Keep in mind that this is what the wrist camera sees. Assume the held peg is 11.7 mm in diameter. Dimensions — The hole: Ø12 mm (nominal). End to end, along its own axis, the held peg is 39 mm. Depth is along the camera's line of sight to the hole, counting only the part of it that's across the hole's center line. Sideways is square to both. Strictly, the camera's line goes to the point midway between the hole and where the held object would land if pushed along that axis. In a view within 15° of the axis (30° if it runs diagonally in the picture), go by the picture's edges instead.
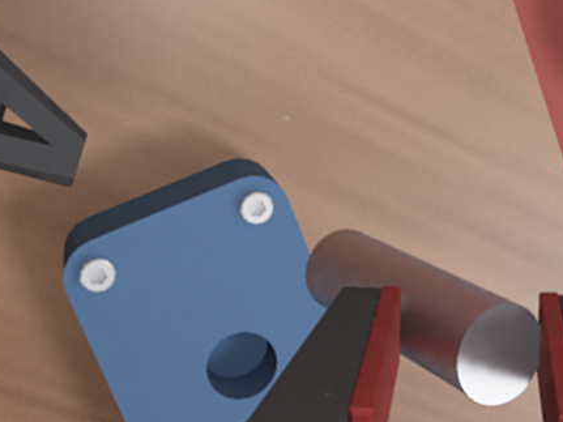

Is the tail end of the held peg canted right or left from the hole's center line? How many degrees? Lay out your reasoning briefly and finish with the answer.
Tip at x=342, y=269
30 mm back along its center line: x=457, y=330
If it were straight, that would be at x=402, y=342
The difference has a component of 54.7 px right
At about 8.52 px/mm, that's 54.7 / 8.52 = 6.4 mm
Its tail end leans asin(6.4 / 30) = 12° that way, so its tip points left
Answer: 12 degrees right

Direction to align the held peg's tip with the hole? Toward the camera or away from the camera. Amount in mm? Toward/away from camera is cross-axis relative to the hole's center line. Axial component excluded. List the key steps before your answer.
Tip at x=342, y=269, hole at x=242, y=365
Gap along the axis ≈ 33.9 mm
Pushed straight in, it lands at x=296, y=213
Its miss has a component of 104.0 px toward the camera
Scale that way ≈ 5.52 px/mm
Offset = 104.0 / 5.52 = 18.8 mm
Answer: 18.8 mm away

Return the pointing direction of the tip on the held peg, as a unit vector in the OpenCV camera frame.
[-0.55, -0.12, 0.83]

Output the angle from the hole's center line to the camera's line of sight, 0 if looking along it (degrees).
23

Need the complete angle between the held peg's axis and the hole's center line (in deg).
14
